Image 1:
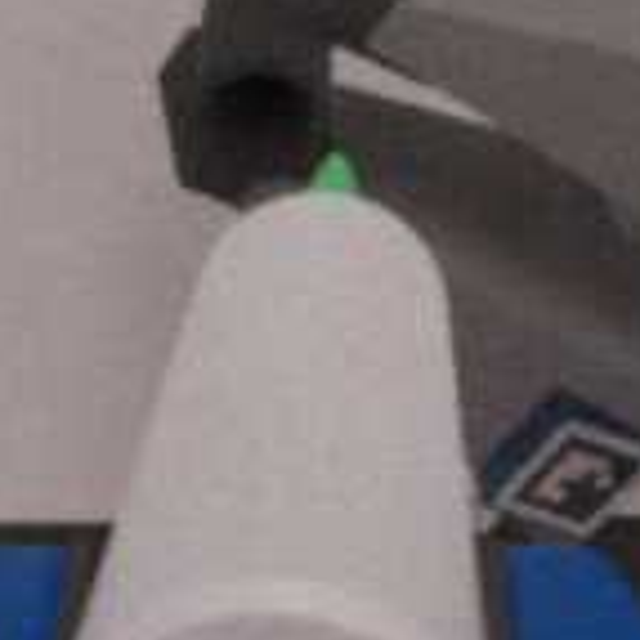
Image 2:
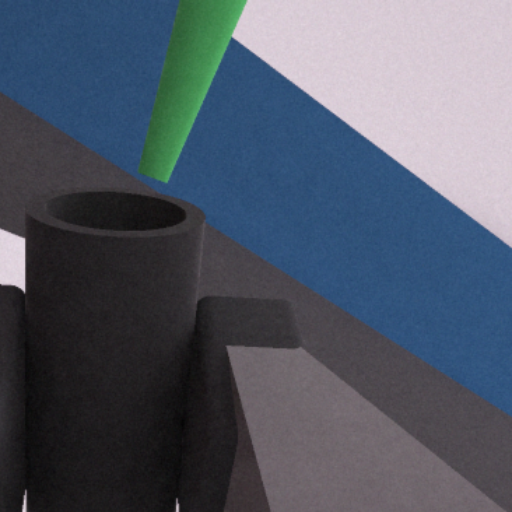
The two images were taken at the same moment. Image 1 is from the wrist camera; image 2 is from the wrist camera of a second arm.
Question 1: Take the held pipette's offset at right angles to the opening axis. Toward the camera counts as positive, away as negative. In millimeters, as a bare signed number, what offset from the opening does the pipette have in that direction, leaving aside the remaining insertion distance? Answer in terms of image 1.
-2.0
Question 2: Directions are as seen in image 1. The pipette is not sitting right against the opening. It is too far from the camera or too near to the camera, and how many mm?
Too far from the camera, by 2.0 mm.
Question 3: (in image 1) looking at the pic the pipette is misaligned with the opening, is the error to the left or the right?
to the right
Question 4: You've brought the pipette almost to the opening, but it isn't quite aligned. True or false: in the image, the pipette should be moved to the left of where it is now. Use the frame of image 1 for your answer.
True
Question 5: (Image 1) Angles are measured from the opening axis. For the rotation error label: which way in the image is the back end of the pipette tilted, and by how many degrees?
Left, 2°
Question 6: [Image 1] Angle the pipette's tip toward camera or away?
toward
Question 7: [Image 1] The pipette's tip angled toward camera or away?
away
